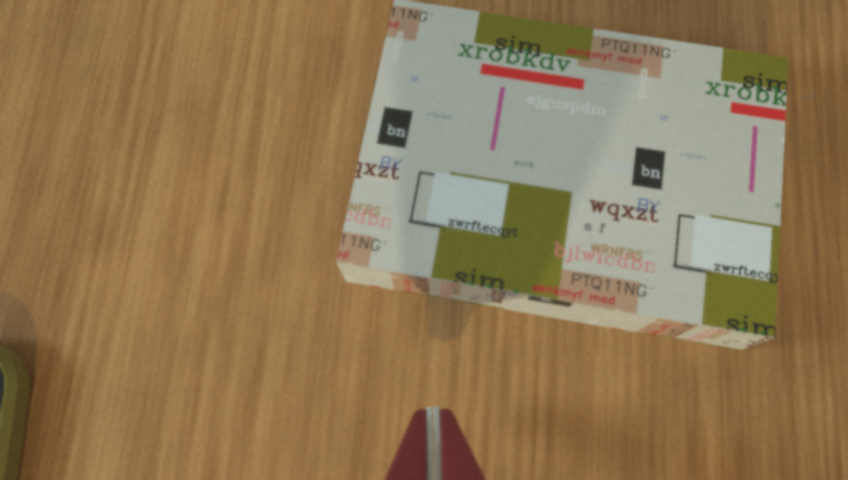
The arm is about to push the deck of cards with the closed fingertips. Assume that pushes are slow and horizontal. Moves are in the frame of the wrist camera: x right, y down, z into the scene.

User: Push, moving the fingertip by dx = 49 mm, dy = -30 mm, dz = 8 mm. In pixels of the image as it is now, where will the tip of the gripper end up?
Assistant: (664, 268)

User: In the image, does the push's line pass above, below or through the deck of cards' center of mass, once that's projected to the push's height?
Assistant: Below it

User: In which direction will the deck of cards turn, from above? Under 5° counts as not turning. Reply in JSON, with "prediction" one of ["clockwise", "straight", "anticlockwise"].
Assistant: {"prediction": "anticlockwise"}

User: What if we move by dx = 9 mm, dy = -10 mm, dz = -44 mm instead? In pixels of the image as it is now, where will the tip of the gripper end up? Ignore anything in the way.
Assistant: (503, 425)

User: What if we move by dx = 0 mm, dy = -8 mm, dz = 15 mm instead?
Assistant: (432, 366)

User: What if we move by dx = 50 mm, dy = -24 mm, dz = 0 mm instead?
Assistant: (680, 302)

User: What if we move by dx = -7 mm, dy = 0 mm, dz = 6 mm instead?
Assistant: (399, 412)

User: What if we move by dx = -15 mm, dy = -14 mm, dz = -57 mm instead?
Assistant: (319, 422)

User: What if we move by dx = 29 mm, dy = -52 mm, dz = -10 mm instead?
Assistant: (587, 155)
